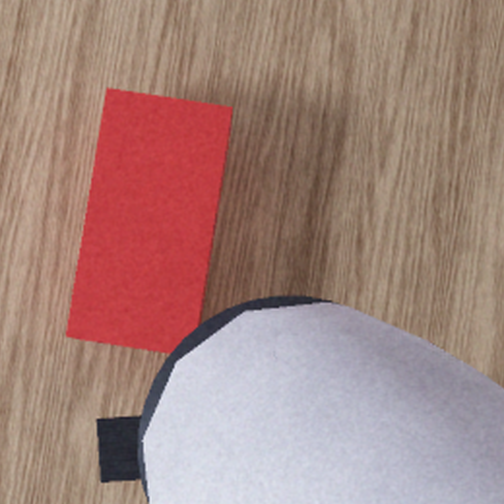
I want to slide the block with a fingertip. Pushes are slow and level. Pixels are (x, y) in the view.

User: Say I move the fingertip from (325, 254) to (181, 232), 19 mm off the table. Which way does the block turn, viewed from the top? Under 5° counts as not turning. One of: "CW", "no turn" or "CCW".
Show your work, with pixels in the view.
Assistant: In the view, it goes mostly left.
The center of mass is at (152, 226).
The push's line passes through the center of mass.
Pushing left, through the center of mass, slides it with almost no turn.
Answer: no turn
